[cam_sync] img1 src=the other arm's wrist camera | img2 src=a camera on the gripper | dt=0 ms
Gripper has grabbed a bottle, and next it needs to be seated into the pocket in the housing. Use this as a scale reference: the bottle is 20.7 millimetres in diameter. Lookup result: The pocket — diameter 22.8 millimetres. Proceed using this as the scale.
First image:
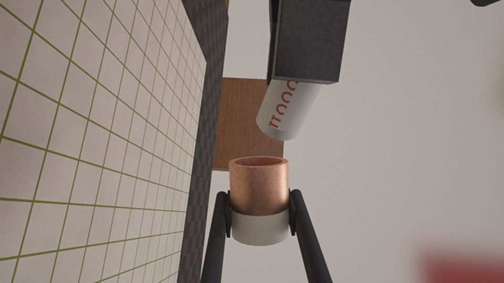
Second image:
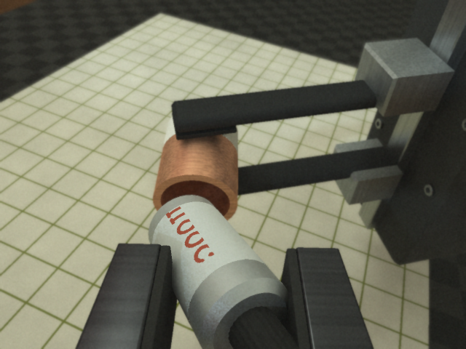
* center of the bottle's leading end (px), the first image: [275, 129]
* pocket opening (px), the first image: [258, 161]
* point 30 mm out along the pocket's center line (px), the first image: [257, 96]
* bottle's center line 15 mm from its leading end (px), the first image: [287, 102]
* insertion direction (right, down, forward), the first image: [0.03, 0.99, 0.13]
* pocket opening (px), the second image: [195, 203]
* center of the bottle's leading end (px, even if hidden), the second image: [182, 224]
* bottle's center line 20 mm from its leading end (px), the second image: [209, 264]
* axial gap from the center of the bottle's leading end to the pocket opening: 14.5 mm
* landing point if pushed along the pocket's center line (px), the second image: [186, 186]
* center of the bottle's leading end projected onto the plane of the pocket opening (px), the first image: [275, 159]

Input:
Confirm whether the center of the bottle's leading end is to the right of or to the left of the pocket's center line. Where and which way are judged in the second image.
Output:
left

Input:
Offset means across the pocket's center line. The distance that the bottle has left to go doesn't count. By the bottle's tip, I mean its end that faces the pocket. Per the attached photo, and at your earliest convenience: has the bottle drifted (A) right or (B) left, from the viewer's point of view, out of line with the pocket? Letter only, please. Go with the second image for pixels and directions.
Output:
B

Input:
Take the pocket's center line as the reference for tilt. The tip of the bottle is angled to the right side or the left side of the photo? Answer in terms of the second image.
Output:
It is angled to the left side.

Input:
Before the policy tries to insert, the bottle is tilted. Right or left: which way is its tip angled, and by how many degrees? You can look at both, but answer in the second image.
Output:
Left, 23.4 degrees

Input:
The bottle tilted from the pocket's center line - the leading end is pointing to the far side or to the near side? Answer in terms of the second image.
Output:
far side

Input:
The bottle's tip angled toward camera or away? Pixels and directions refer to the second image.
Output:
away

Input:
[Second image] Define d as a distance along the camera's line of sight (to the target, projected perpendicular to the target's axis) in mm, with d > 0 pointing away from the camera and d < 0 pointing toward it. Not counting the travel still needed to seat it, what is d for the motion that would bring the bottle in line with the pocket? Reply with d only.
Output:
8.0

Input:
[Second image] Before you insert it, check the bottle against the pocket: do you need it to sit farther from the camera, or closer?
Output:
Farther
